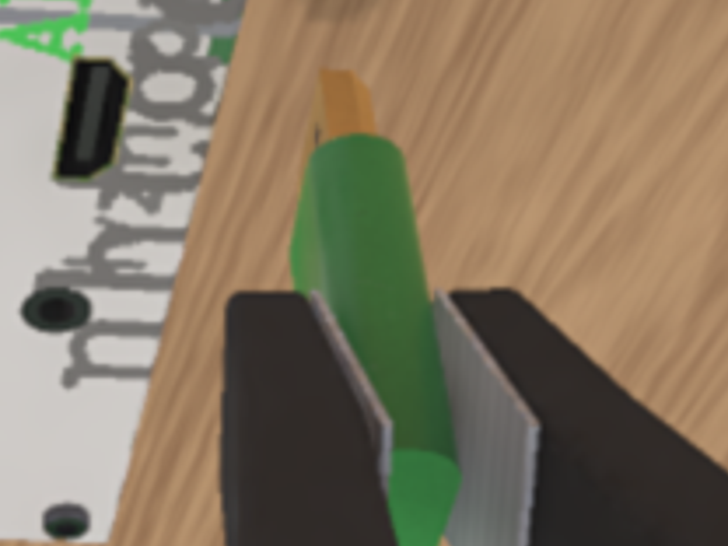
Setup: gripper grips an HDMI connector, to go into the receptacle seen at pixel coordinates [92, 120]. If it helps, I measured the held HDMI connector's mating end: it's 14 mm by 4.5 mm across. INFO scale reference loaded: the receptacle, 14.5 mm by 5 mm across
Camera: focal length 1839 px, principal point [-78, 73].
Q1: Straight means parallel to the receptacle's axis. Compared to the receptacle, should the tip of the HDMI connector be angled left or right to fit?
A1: Left.
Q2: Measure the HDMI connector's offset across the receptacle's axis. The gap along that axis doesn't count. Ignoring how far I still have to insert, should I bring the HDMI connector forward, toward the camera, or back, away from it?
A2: I should bring it forward.
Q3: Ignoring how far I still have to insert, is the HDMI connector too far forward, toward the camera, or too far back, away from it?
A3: It's too far back.
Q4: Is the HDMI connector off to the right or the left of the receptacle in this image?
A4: The right
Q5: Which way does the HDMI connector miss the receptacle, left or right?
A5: right
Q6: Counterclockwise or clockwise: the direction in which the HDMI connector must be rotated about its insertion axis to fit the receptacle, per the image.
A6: clockwise
